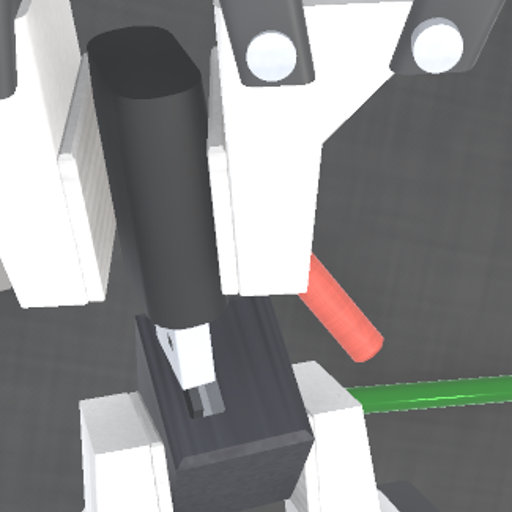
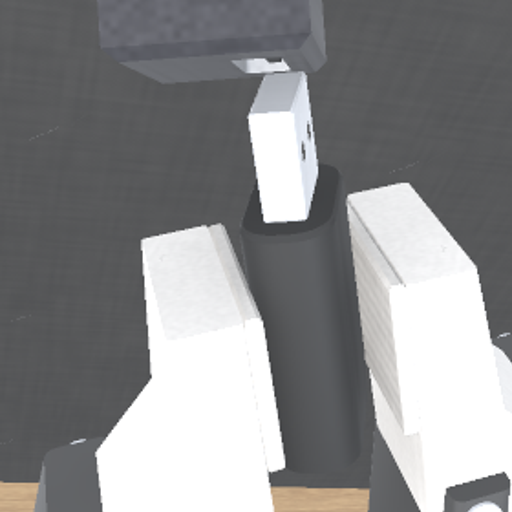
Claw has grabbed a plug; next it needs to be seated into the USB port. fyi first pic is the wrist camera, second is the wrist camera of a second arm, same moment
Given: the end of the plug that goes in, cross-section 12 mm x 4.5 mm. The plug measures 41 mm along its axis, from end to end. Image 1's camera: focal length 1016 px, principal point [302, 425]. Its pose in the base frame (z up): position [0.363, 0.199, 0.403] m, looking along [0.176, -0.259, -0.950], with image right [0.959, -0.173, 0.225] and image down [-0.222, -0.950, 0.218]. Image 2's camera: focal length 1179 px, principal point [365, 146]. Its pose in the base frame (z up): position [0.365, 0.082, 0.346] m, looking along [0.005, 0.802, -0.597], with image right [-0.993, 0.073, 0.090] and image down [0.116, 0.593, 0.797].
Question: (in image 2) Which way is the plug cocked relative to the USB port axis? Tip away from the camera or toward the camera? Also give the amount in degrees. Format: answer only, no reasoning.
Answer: 25° toward
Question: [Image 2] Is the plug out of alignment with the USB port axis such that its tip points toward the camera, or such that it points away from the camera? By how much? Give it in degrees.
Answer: 25° toward
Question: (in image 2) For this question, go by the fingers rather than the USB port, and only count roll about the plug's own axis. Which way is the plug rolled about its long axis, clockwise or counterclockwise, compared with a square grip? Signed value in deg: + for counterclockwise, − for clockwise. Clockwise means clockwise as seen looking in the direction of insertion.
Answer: 20
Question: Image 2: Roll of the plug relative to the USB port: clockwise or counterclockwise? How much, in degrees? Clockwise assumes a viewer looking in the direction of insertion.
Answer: 4° counterclockwise
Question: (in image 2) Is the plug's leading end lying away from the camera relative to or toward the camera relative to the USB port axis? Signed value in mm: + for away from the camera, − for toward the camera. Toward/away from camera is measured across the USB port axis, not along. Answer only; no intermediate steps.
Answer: 1
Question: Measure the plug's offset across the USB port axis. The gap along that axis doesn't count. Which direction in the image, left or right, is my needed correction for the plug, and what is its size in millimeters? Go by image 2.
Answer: Left, 1 mm
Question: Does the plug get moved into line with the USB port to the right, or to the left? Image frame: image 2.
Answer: left
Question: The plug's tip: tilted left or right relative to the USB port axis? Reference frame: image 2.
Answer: left
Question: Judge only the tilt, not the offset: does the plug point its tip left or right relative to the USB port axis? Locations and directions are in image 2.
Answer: left
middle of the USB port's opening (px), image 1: [196, 374]
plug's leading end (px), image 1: [185, 359]
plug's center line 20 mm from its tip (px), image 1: [167, 232]
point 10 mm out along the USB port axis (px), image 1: [199, 342]
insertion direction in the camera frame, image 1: [-0.13, 0.36, 0.92]
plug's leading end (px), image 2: [277, 91]
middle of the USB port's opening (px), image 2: [262, 65]
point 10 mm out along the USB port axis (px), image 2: [269, 164]
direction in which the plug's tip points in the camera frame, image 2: [-0.10, -0.92, -0.39]
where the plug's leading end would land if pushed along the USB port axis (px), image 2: [275, 66]
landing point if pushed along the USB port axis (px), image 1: [185, 367]
